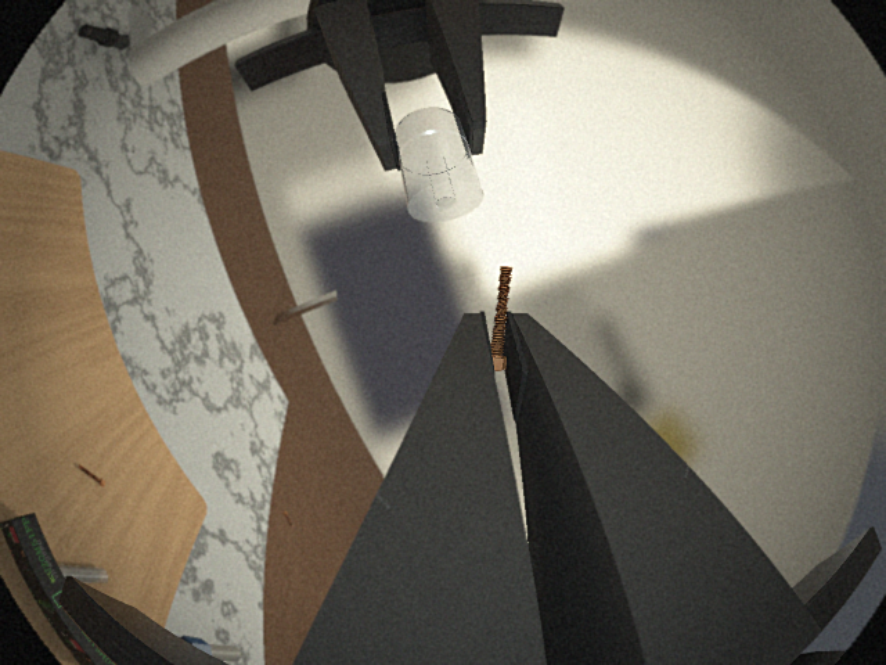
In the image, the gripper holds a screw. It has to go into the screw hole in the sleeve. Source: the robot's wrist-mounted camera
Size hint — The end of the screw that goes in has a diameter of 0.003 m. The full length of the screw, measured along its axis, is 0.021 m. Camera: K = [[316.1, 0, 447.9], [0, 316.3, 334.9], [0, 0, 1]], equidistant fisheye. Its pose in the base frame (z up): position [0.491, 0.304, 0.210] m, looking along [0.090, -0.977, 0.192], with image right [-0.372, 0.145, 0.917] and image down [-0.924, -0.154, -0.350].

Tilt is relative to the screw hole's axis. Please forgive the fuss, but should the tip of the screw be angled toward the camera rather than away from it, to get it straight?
No
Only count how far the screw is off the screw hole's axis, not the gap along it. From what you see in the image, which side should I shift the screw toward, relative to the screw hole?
The left
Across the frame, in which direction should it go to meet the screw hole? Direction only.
left
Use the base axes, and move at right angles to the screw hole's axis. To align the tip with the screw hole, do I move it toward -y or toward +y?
-y
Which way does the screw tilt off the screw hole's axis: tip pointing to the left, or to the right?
right
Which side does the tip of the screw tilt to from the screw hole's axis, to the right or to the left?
right
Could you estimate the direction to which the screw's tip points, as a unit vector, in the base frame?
[0.86, 0.30, 0.42]
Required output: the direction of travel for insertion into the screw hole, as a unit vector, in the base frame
[0.98, 0.00, 0.18]
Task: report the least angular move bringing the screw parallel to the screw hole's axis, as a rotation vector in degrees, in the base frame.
[3, 15, -17]
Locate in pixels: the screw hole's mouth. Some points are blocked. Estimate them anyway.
(446, 203)
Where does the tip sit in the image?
(506, 266)
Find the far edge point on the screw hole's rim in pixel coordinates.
(447, 207)
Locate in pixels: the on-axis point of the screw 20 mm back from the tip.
(494, 363)
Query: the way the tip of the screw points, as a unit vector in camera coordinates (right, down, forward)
[0.11, -0.99, -0.13]
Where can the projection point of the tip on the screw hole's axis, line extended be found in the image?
(463, 275)
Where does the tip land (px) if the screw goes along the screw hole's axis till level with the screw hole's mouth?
(486, 195)
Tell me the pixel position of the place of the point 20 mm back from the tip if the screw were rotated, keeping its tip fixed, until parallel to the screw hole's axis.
(529, 363)
